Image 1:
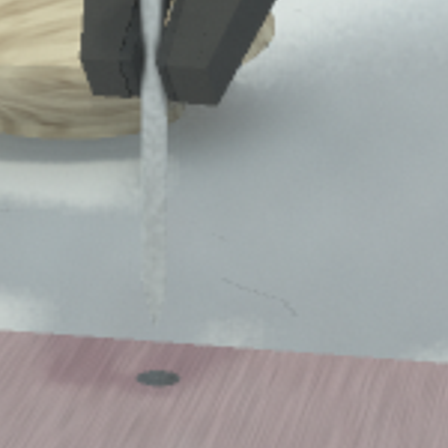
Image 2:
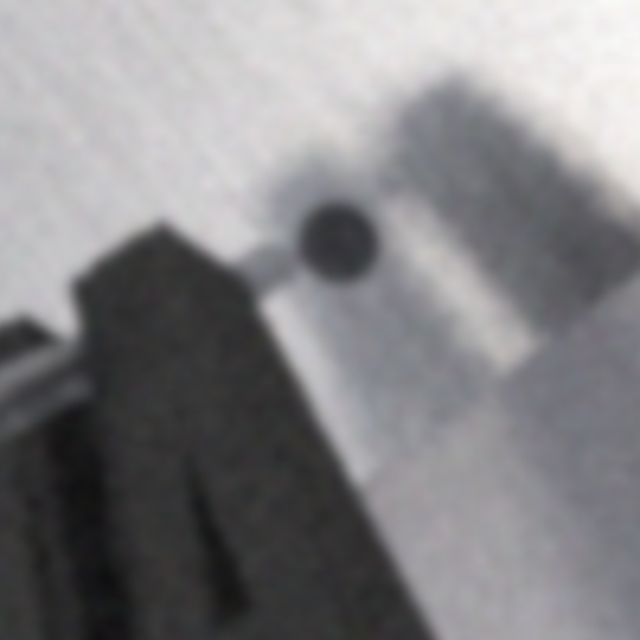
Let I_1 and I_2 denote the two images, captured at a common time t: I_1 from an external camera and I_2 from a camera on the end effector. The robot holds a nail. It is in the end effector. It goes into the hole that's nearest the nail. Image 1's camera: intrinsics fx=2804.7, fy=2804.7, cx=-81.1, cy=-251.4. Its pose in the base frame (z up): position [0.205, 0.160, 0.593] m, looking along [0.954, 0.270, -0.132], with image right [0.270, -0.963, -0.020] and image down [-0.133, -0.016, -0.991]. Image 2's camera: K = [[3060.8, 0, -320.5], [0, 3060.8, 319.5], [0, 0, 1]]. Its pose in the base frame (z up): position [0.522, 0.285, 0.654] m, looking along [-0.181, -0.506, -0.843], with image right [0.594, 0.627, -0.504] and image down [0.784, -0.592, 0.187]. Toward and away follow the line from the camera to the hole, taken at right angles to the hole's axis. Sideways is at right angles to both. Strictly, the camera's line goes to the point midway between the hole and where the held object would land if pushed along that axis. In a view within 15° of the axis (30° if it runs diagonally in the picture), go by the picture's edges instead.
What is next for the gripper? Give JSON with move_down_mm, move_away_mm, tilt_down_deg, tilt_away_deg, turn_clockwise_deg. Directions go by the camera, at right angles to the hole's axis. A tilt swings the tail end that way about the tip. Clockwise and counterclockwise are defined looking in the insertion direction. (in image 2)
{"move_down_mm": 0.5, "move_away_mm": 0.1, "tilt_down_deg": 0, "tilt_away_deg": 0, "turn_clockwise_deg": 0}
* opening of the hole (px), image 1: (158, 378)
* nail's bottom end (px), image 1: (155, 325)
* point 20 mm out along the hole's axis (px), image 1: (156, 209)
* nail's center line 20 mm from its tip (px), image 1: (154, 155)
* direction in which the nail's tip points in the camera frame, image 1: [0.02, 0.99, 0.13]
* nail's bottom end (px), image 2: (299, 253)
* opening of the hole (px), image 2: (338, 243)
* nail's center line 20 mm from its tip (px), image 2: (172, 317)
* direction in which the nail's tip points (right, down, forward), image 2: [0.51, -0.19, 0.84]
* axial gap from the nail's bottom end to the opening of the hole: 6.4 mm
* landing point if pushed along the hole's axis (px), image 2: (334, 235)
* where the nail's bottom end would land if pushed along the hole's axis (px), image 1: (155, 379)
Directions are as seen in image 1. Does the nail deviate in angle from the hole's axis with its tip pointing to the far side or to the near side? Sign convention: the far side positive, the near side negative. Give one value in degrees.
0
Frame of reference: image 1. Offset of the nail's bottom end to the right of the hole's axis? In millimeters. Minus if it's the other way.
-0.3
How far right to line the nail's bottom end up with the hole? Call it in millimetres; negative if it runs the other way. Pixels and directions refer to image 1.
+0.3
